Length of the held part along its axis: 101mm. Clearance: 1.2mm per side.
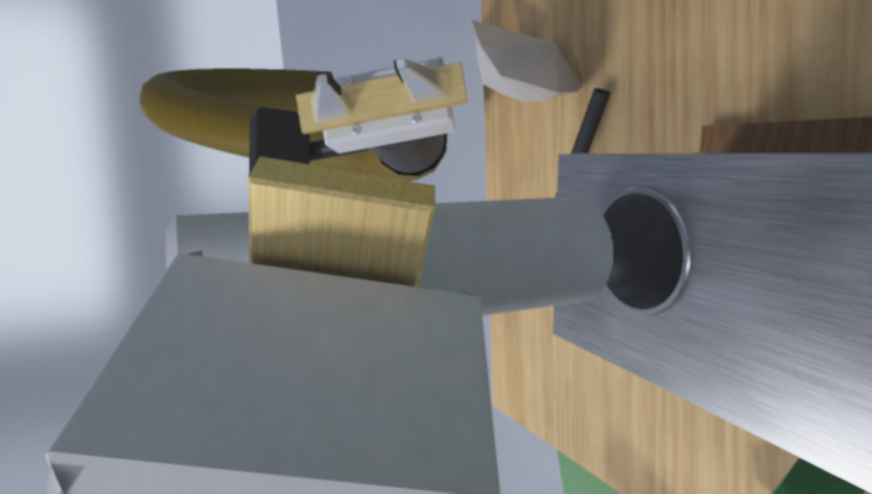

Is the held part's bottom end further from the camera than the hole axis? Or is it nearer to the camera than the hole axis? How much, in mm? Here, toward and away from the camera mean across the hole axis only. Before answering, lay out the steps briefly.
Tip at (581, 248), hole at (635, 251)
Gap along the axis ≈ 10.1 mm
Pushed straight in, it lands at (610, 245)
Its miss has a component of 23.9 px further from the camera
Scale that way ≈ 2.61 px/mm
Offset = 23.9 / 2.61 = 9.2 mm
Answer: further, 9.2 mm
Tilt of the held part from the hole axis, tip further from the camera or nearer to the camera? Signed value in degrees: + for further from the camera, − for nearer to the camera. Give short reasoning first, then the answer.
Tip at (581, 248)
30 mm back along its center line: (485, 257)
If it were straight, that would be at (485, 257)
The difference has a component of 0.0 px nearer to the camera
At about 1.92 px/mm, that's 0.0 / 1.92 = 0.0 mm
Its tail end leans asin(0.0 / 30) = 0° that way
Answer: 0
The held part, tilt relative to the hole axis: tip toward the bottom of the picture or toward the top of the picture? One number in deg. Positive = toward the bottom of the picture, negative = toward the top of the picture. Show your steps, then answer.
Tip at (581, 248)
30 mm back along its center line: (485, 257)
If it were straight, that would be at (485, 257)
The difference has a component of 0.0 px toward the bottom of the picture
At about 3.99 px/mm, that's 0.0 / 3.99 = 0.0 mm
Its tail end leans asin(0.0 / 30) = 0° that way
Answer: 0
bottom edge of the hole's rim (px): (642, 309)
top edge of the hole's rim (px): (629, 193)
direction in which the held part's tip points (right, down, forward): [0.91, -0.08, 0.40]
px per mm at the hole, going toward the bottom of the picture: 3.8
